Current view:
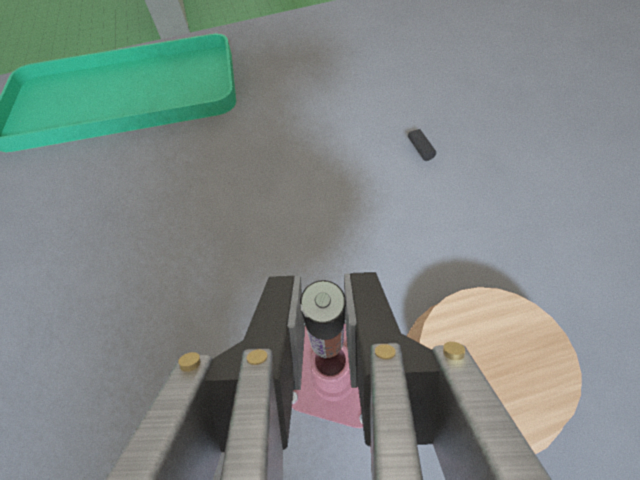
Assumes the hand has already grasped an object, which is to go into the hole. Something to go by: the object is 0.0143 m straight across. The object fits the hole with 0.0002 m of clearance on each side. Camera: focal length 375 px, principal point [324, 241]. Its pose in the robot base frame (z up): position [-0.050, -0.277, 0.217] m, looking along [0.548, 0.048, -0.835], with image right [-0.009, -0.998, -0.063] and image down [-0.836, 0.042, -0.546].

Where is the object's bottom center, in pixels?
[326, 340]
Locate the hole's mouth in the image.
[330, 359]
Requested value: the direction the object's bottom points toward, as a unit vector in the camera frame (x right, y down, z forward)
[0.03, 0.48, 0.88]
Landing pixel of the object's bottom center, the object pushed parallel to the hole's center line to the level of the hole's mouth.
[329, 354]
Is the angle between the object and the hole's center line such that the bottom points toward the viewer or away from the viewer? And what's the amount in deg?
5.0° away
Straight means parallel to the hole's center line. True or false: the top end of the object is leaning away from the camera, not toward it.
False
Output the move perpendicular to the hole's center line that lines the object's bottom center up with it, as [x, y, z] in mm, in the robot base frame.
[-2.3, -0.3, 0.0]
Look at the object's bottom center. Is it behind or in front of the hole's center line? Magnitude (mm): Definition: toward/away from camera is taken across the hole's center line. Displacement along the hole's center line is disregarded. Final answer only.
2.3 mm behind
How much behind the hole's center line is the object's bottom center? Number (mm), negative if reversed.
2.3
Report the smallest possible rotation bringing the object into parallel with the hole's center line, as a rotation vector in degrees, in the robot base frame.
[-2, 5, 0]
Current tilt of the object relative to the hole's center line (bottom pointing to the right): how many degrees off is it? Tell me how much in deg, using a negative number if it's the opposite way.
-1.0
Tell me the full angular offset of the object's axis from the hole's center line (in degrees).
5.1
